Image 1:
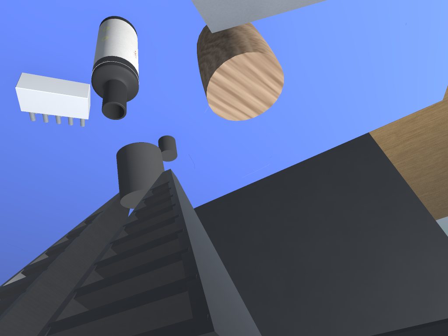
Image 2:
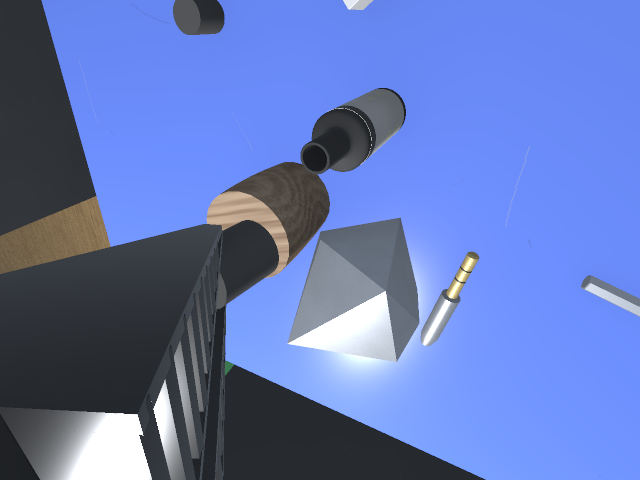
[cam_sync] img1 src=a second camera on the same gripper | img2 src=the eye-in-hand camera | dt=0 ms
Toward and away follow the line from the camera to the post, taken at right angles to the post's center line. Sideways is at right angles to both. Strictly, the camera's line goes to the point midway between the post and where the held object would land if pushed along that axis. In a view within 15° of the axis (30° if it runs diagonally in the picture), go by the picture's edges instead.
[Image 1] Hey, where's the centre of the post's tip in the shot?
[114, 111]
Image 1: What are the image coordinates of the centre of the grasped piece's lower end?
[139, 154]
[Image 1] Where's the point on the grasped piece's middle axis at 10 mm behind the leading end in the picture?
[142, 177]
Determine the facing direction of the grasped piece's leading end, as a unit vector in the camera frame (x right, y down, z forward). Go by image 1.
[-0.25, -0.86, 0.44]
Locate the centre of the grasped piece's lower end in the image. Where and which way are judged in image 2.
[256, 247]
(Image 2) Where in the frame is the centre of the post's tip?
[314, 158]
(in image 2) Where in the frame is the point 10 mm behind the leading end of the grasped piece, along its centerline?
[229, 263]
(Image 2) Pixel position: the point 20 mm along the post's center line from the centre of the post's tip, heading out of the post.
[284, 178]
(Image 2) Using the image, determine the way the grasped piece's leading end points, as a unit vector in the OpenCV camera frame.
[0.55, -0.40, 0.73]
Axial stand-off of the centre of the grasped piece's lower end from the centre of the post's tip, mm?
36.1 mm
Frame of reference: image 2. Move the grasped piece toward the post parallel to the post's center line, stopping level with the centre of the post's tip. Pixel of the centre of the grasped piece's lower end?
[313, 198]
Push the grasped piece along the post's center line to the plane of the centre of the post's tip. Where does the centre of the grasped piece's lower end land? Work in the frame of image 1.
[137, 96]
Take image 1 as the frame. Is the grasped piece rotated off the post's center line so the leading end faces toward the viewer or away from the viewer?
Toward
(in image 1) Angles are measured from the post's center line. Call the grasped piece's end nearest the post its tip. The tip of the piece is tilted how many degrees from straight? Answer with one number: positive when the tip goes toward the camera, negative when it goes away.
+8°
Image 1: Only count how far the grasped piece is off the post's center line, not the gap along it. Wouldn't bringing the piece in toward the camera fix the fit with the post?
No
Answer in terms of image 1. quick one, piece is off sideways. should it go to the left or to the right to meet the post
to the left
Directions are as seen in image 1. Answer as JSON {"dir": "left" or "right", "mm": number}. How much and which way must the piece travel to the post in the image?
{"dir": "left", "mm": 10.3}
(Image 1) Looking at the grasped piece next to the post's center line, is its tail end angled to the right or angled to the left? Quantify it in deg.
5 degrees right
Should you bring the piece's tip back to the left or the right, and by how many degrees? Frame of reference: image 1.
The right, 5°
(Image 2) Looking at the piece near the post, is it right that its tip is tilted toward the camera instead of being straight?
Yes
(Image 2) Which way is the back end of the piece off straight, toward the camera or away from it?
Away from the camera, by 6°.
